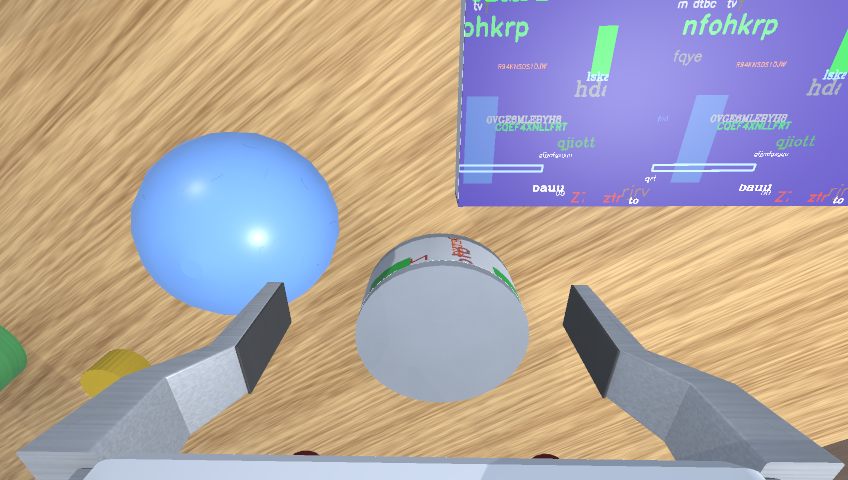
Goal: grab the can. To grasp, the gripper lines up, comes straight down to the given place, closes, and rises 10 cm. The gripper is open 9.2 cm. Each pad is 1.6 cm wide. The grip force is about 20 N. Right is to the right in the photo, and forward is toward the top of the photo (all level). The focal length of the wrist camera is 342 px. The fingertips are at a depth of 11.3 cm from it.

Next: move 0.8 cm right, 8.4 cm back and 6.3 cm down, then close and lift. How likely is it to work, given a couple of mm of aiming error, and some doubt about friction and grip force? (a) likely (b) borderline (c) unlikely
c

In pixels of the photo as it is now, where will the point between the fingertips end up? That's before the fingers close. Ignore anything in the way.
(439, 357)
